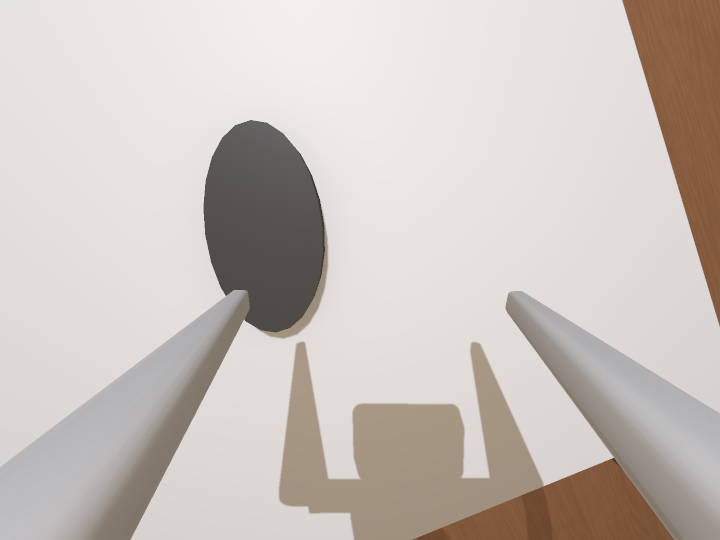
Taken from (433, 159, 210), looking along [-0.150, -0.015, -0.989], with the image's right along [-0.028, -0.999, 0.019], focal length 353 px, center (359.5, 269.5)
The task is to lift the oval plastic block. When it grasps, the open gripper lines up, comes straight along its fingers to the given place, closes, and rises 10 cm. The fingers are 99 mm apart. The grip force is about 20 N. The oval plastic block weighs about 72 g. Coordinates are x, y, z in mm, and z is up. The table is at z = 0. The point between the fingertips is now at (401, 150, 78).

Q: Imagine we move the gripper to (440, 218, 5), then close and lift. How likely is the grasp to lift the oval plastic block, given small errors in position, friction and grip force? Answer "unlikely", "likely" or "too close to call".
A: likely

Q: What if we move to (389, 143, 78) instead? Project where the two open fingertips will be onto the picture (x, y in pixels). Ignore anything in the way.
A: (270, 329) and (524, 329)

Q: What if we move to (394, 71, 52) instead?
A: (439, 297) and (651, 298)

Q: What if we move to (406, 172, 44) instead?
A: (223, 274) and (431, 275)

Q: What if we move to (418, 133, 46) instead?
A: (302, 247) and (514, 248)
